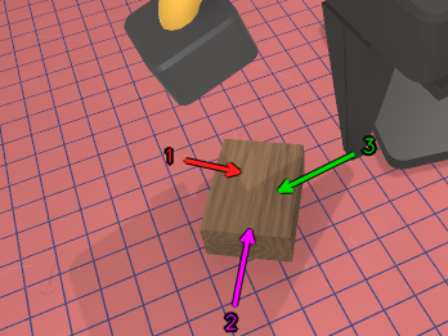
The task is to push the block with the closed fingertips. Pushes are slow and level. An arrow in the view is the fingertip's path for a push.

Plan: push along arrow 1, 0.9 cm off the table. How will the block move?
It slides, and turns clockwise by about 15° (seen from above).
